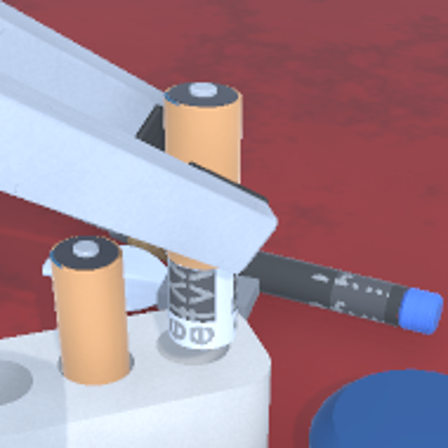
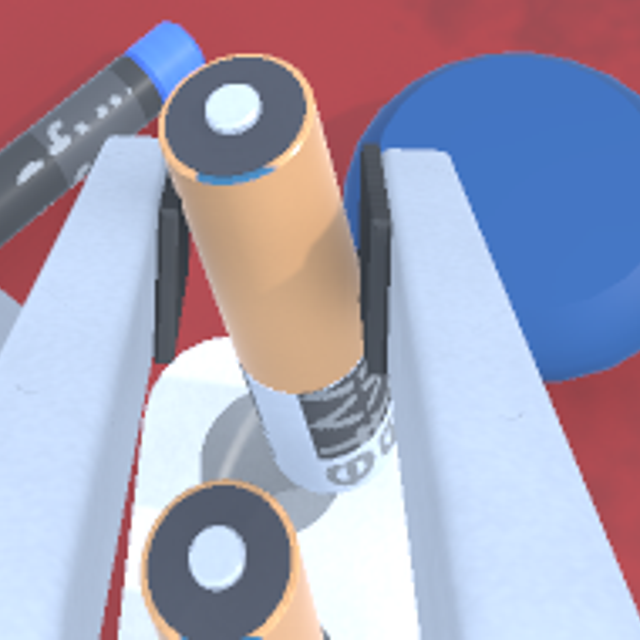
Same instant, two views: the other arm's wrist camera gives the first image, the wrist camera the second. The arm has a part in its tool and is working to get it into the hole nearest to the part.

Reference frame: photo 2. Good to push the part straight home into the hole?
Not yet. Swing the part's tail end 3° right and 3° to the near side, pivoting on its bottom. Move the part 7.3 mm left and 2.6 mm to the far side. Then slide it straight in.
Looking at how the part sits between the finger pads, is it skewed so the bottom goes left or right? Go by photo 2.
Right
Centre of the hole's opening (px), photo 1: (193, 344)
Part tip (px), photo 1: (202, 333)
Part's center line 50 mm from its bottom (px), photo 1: (203, 93)
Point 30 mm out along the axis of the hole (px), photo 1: (191, 220)
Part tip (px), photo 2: (334, 426)
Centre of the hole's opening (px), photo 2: (272, 459)
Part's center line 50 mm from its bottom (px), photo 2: (234, 113)
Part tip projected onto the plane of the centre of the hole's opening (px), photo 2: (342, 464)
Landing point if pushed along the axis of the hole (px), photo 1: (202, 364)
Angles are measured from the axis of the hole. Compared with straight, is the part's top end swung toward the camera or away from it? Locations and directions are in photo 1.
The top end is swung away from the camera.
